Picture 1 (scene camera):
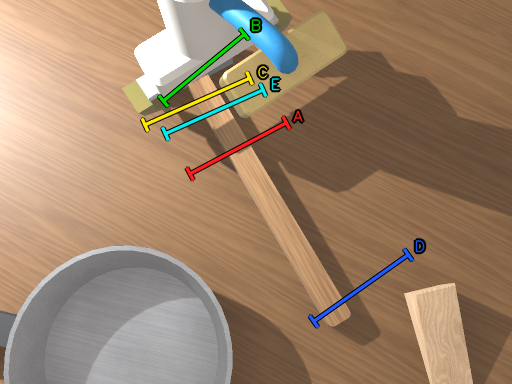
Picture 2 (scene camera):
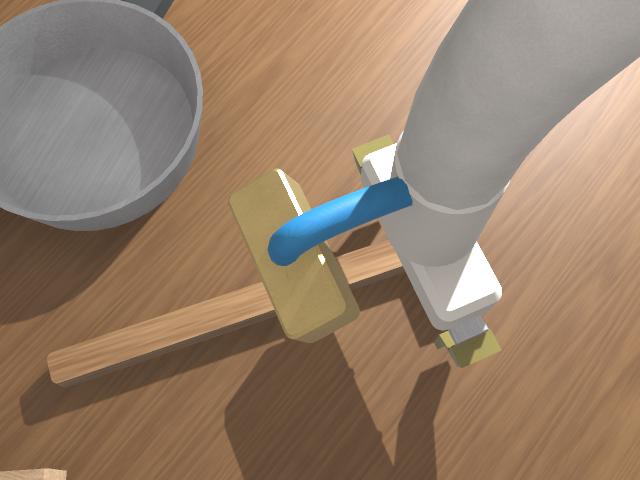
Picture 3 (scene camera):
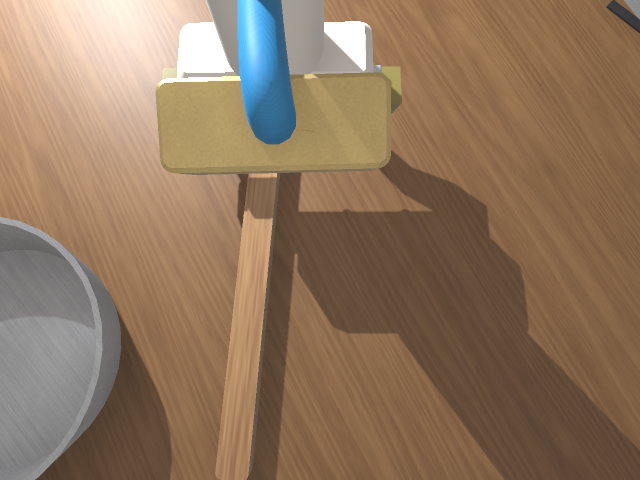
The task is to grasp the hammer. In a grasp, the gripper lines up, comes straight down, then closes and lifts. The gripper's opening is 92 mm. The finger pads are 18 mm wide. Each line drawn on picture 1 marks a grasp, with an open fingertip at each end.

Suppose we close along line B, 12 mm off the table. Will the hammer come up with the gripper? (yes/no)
yes
